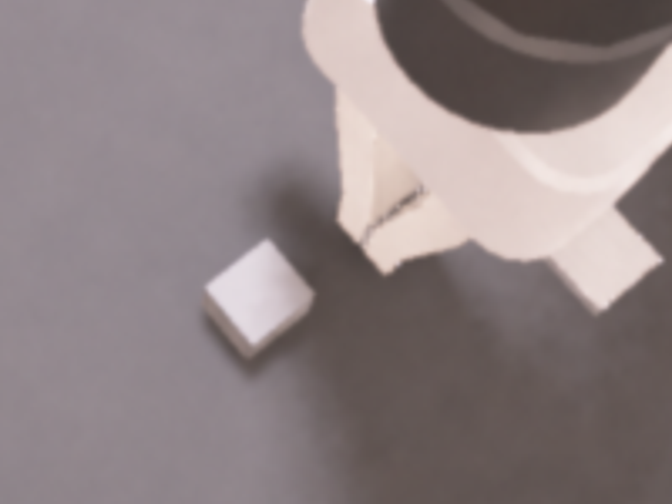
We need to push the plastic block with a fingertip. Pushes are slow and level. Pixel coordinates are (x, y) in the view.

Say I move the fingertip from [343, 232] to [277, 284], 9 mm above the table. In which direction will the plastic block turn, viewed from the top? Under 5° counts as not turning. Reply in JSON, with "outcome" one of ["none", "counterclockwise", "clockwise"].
{"outcome": "none"}
